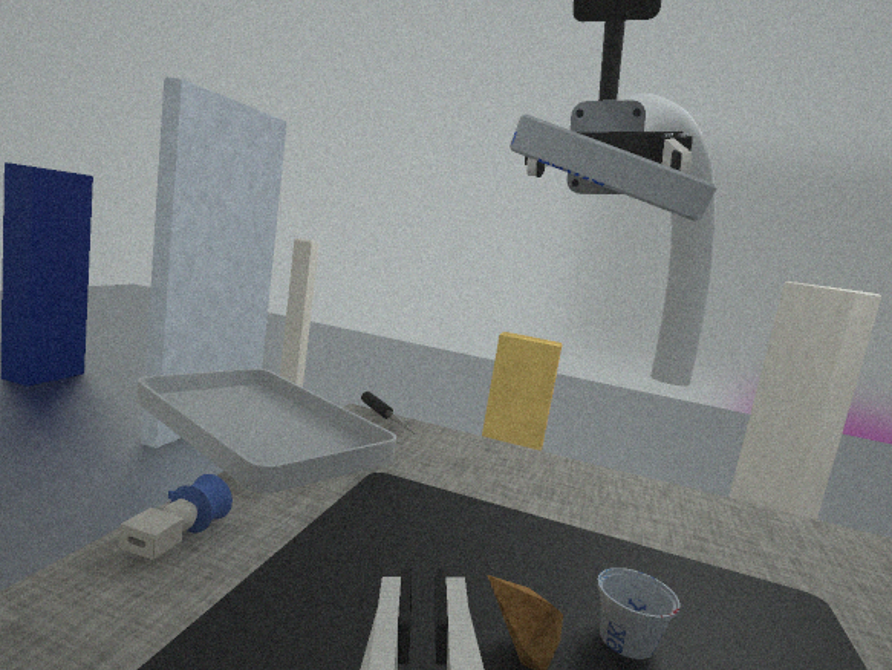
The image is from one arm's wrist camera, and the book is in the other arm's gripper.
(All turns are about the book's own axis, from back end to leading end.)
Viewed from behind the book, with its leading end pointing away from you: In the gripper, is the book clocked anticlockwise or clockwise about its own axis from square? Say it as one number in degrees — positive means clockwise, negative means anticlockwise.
-19.9

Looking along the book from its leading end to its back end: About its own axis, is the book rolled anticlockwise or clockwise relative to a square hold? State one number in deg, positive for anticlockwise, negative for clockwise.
-19.9

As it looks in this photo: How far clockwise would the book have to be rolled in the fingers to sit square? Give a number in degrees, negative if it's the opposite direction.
-19.9
